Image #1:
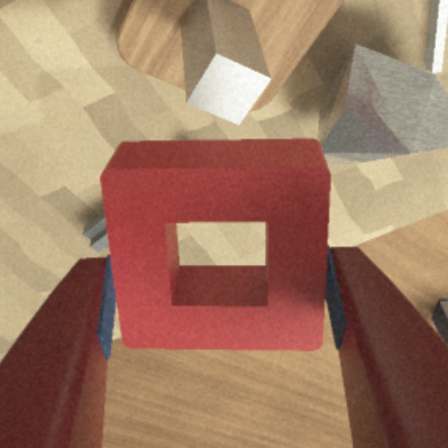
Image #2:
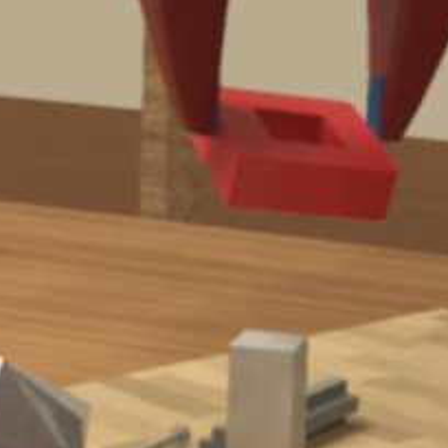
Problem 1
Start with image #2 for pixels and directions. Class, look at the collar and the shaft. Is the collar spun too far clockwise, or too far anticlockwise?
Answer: anticlockwise

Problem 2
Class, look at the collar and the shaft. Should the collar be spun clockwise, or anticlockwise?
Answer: clockwise

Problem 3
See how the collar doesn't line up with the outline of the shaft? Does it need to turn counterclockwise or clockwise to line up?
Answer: clockwise

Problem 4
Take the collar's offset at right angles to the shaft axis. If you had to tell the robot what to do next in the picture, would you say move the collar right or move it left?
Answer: I'd say move it left.

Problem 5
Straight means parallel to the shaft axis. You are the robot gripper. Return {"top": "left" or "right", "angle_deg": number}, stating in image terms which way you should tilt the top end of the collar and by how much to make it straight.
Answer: {"top": "left", "angle_deg": 12}

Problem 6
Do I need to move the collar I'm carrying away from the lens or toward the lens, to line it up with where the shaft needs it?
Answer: I need to move it toward the lens.

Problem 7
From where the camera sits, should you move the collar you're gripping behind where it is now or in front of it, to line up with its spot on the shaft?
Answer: In front

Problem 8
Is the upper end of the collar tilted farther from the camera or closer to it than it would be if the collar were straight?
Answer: closer

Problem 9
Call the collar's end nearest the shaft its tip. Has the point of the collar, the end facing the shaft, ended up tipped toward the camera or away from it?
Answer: Away from it

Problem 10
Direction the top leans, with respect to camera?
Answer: Toward the camera.
